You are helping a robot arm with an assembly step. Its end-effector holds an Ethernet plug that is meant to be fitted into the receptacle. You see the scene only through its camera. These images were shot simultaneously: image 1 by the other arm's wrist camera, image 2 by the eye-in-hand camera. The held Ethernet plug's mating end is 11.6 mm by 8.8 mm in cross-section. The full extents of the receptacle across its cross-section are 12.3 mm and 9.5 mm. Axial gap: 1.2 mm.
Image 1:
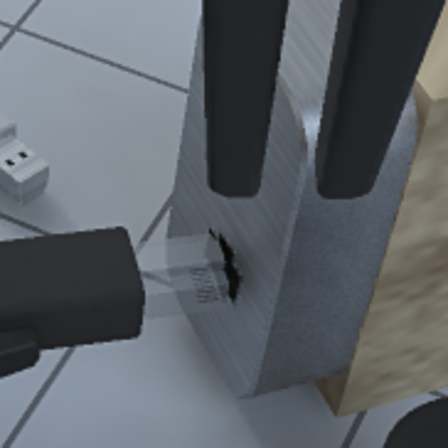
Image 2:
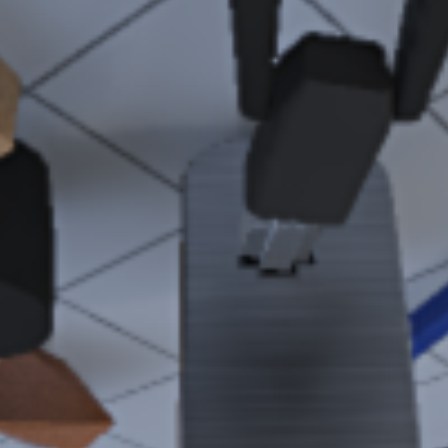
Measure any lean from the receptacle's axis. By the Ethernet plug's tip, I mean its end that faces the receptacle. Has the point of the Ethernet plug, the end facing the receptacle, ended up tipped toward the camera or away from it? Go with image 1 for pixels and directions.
Toward the camera

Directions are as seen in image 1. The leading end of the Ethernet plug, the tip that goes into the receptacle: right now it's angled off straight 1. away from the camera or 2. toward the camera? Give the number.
2

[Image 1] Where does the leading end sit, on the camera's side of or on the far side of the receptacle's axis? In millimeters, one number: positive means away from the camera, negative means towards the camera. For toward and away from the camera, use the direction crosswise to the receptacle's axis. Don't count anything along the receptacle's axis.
-0.8

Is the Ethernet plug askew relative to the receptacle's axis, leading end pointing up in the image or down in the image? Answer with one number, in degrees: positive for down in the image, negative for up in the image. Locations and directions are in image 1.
7.0
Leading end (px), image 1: (218, 271)
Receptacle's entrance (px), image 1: (222, 266)
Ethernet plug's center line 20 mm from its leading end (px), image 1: (104, 285)
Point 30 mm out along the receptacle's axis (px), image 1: (59, 307)
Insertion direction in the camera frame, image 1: [0.95, -0.23, 0.22]
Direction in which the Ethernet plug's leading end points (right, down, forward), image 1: [0.99, -0.12, 0.10]
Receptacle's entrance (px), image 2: (278, 246)
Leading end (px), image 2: (272, 243)
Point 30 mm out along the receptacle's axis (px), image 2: (291, 136)
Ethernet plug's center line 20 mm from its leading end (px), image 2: (302, 172)
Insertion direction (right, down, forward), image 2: [0.05, 0.60, 0.80]
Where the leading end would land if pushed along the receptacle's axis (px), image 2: (272, 247)
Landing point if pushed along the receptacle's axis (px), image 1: (225, 269)
